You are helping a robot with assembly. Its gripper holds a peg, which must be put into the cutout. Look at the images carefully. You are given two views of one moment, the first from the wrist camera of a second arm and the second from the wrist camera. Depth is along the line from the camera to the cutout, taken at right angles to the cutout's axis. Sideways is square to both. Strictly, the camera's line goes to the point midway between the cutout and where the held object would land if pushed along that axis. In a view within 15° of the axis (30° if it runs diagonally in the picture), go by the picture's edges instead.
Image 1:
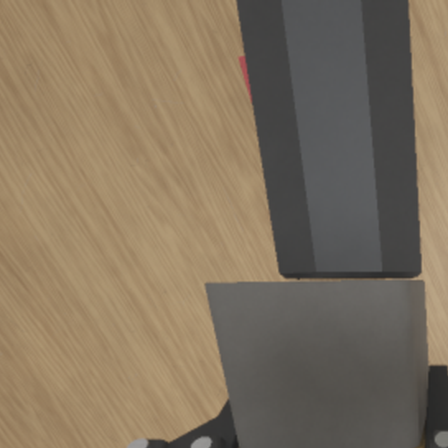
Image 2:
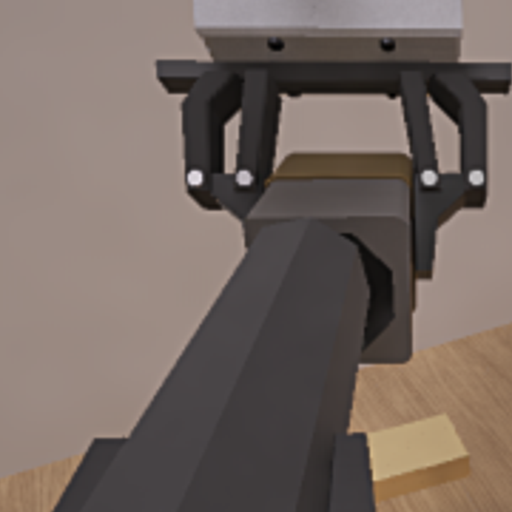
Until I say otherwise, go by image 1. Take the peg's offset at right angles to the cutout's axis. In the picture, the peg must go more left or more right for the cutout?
More left
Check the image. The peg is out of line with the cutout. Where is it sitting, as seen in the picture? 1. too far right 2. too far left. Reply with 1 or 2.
1
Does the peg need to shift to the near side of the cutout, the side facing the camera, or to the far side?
far
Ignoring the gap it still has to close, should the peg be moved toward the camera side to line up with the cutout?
No
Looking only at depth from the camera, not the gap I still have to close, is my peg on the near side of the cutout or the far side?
It's on the near side.
